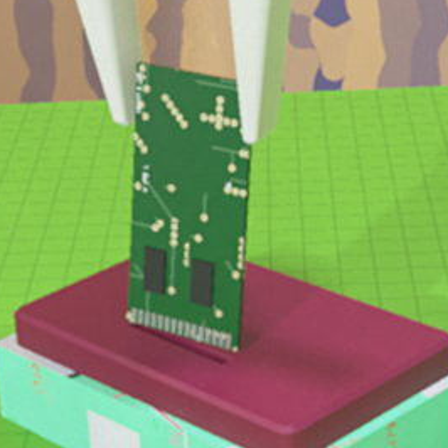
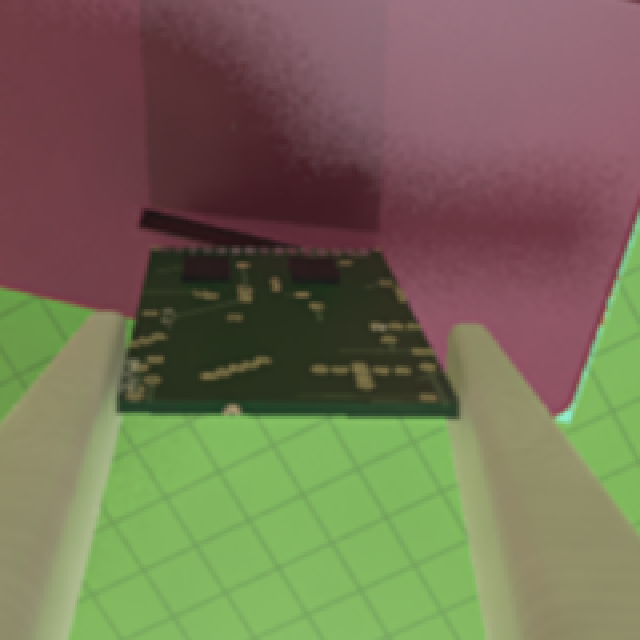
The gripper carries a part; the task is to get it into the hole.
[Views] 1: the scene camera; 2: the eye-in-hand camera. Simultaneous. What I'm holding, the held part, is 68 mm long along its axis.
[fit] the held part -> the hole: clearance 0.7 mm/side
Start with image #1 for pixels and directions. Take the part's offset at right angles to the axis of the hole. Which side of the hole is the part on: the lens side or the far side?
the lens side

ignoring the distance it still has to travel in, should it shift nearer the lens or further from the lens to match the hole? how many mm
further from the lens, 1.0 mm

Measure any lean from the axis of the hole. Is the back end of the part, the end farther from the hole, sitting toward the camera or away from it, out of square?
Away from it

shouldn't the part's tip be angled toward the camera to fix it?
no

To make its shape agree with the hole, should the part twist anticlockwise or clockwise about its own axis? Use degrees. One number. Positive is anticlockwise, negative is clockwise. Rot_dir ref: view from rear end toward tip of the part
-13

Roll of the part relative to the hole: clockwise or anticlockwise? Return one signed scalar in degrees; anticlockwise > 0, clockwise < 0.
13

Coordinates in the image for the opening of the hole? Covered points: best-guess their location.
[179, 341]

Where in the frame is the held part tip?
[182, 335]

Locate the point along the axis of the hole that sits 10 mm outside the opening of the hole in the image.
[176, 305]

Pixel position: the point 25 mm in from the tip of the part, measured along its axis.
[187, 241]

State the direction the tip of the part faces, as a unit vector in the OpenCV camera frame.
[-0.03, 0.95, 0.31]

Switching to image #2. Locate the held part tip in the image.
[265, 253]

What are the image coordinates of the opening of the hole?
[256, 246]

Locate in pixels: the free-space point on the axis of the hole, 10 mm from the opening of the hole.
[255, 270]

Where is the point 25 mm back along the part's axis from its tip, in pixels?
[272, 296]

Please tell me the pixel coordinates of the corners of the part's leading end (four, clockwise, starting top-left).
[151, 245], [380, 249], [380, 260], [151, 256]

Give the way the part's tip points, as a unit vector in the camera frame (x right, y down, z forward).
[0.00, -0.17, 0.99]

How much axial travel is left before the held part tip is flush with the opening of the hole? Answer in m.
0.0022 m

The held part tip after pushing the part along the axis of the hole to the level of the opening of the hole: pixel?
[265, 248]

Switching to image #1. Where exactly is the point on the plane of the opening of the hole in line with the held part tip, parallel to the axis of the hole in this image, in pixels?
[183, 342]

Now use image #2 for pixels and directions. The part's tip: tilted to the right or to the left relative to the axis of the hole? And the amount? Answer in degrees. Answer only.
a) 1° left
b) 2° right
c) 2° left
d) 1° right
c

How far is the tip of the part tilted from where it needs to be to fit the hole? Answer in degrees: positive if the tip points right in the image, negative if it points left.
-2°
